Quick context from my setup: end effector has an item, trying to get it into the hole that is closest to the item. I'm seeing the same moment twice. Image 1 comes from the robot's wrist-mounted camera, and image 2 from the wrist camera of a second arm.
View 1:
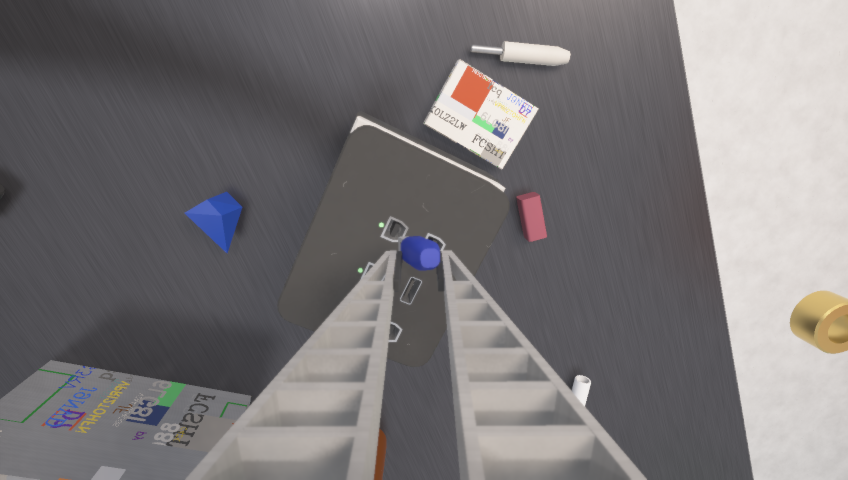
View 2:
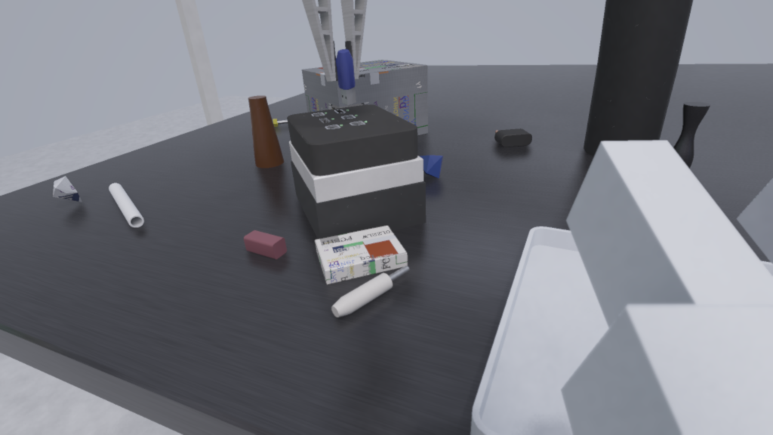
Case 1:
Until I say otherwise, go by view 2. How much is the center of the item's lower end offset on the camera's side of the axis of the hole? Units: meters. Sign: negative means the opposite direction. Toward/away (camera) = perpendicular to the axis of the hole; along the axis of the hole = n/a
0.0013
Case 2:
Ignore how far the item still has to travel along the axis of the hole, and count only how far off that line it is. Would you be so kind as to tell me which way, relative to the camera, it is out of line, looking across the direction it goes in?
Toward the camera
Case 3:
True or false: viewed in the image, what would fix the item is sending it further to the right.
True
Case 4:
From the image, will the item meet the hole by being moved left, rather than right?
No
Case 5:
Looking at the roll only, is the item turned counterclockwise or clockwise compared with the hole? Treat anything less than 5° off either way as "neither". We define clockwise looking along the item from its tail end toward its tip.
Counterclockwise
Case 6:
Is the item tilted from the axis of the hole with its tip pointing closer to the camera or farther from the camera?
Farther
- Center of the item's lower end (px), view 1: (406, 245)
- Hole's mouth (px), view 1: (395, 230)
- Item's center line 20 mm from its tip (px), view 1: (418, 251)
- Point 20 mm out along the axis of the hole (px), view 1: (396, 244)
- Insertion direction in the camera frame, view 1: [-0.08, -0.29, 0.95]
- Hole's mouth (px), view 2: (357, 123)
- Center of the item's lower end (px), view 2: (348, 102)
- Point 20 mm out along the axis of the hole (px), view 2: (354, 95)
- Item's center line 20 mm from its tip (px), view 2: (345, 75)
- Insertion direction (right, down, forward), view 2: [0.05, 0.89, 0.46]
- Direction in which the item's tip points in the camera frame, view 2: [0.03, 0.74, 0.67]
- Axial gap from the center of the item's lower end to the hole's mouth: 0.0156 m
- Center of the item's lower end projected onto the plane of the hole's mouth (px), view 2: (350, 124)
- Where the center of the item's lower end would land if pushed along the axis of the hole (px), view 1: (405, 235)
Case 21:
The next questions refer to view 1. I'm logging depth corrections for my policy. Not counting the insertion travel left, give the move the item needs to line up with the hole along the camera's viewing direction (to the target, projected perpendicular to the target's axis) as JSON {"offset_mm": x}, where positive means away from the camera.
{"offset_mm": -2.6}
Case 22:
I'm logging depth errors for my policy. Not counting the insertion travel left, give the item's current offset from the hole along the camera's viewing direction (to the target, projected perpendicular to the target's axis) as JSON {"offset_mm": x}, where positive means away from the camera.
{"offset_mm": 2.6}
